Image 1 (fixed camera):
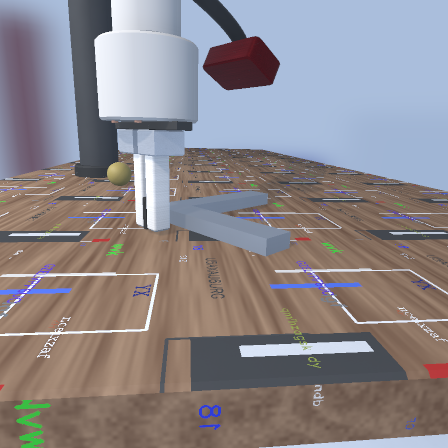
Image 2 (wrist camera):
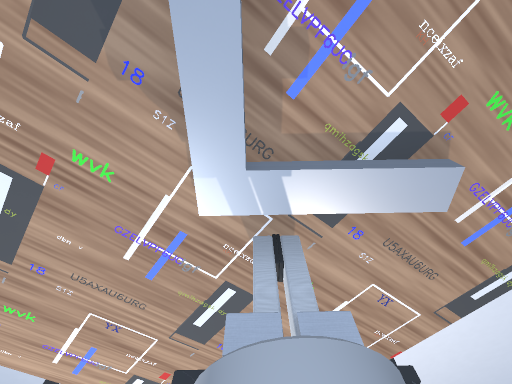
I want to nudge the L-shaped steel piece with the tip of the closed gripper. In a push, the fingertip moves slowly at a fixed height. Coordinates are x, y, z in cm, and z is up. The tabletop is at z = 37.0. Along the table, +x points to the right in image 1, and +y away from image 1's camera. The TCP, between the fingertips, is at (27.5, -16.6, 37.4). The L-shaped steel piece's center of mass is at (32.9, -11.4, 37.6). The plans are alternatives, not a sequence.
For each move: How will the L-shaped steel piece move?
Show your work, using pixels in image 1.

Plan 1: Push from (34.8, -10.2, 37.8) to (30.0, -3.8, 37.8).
Center of mass: (218, 212)
Path: (236, 208) to (194, 196)
Looking along the push, its line passes 2.2 cm right of the center of mass.
Pushing on the right turns it counterclockwise.
Answer: It slides, and turns counterclockwise by about 15° (seen from above).

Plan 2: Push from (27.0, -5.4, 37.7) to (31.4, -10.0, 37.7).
Center of mass: (218, 212)
Path: (167, 199) to (203, 208)
Looking along the push, its line passes 0.1 cm right of the center of mass.
That leaves almost no lever to turn it.
Answer: It slides along with almost no turn.
